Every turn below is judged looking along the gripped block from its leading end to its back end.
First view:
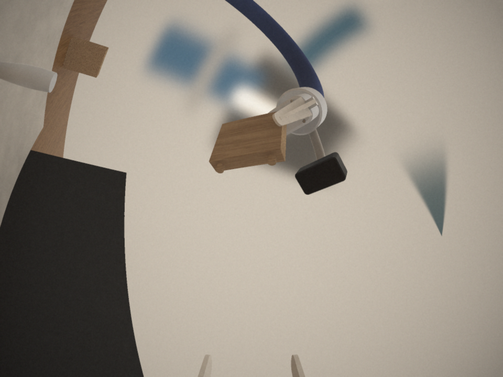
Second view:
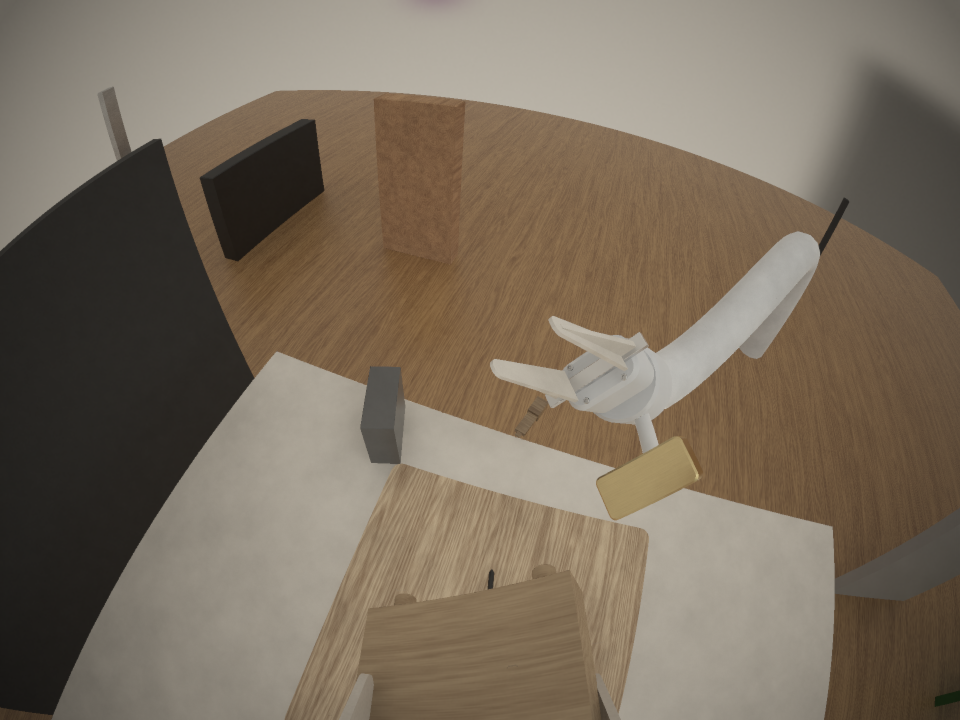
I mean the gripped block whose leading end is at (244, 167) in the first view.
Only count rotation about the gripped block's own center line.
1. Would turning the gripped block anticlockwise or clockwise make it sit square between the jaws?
anticlockwise
